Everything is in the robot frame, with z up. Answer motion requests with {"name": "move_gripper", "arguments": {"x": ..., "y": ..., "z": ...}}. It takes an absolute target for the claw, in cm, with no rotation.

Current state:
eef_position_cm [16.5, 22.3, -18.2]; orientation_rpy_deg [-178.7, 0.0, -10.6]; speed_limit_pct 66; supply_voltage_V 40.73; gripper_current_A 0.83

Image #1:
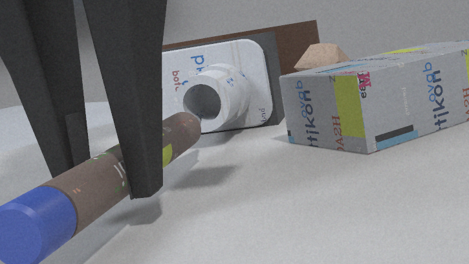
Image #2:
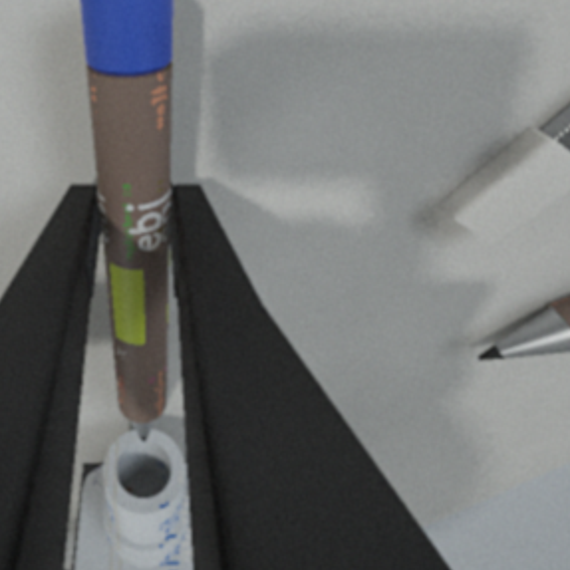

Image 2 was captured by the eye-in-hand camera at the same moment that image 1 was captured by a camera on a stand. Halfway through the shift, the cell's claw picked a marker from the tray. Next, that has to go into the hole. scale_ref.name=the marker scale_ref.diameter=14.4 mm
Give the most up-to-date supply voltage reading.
40.73 V

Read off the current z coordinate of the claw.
-18.2
